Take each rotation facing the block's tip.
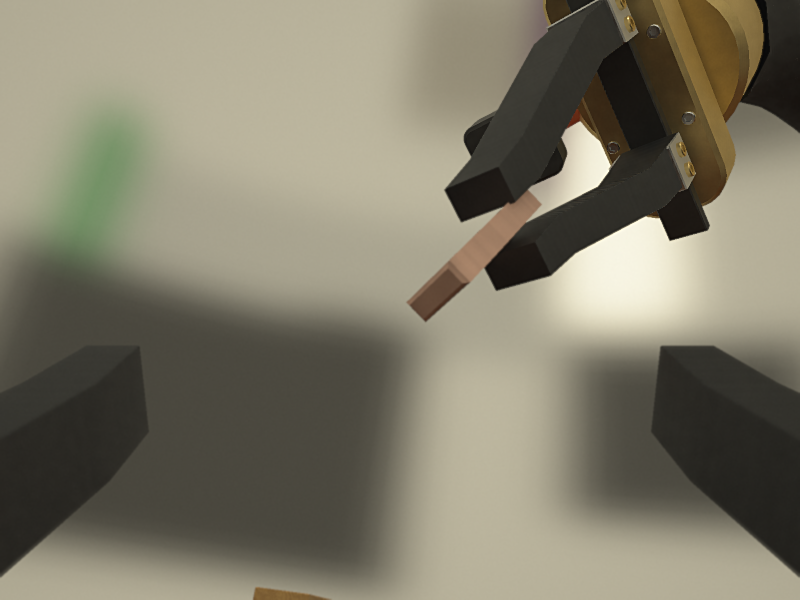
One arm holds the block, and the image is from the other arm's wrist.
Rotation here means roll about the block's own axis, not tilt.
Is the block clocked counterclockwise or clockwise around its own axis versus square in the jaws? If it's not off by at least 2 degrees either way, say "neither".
counterclockwise
